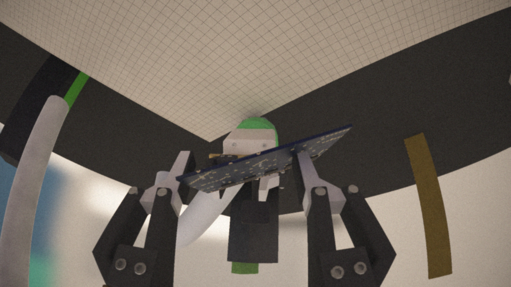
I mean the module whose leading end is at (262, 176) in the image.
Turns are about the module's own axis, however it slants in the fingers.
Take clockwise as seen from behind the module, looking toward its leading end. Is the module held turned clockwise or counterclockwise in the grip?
Counterclockwise
